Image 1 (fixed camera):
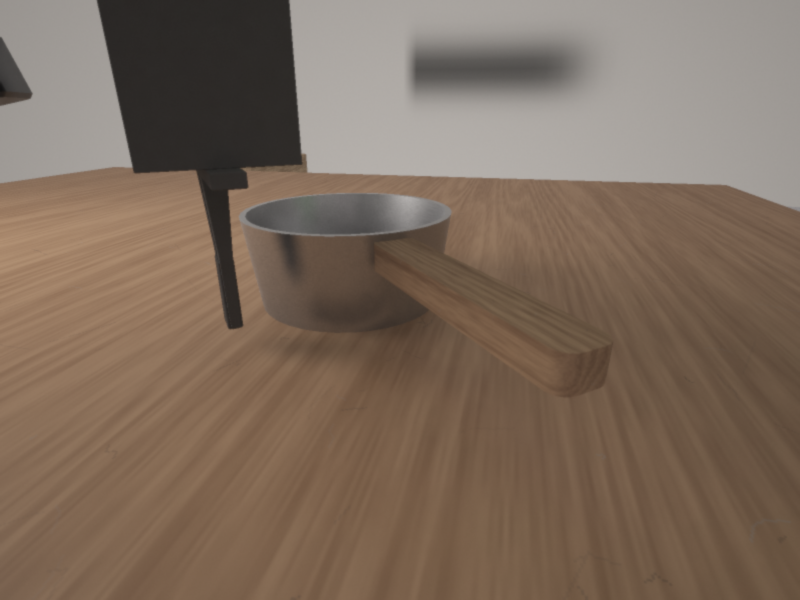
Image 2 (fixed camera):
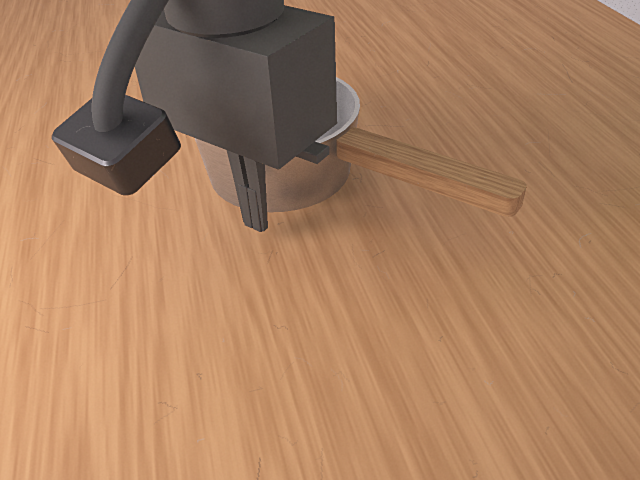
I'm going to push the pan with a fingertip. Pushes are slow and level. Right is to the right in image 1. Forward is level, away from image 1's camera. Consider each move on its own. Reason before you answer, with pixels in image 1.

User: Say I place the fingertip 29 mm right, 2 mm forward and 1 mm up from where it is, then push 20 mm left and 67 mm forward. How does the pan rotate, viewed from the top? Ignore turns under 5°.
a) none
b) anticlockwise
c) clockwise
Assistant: Center of mass: [355, 267]
Path: [291, 319] to [282, 275]
Looking along the push, its line passes 44 mm left of the center of mass.
Pushing on the left turns it clockwise.
Answer: c

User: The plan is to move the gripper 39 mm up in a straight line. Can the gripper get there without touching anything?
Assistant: Path of the gripper's tip: [233, 322] to [222, 247]
Height above the table: 14 mm to 53 mm
Nothing is in the way.
Answer: Yes

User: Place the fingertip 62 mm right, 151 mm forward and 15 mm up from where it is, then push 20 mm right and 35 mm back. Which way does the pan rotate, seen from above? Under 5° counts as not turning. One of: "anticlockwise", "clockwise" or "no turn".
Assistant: Center of mass: [355, 267]
Path: [372, 223] to [397, 235]
Looking along the push, its line passes 48 mm left of the center of mass.
Pushing on the left turns it clockwise.
Answer: clockwise
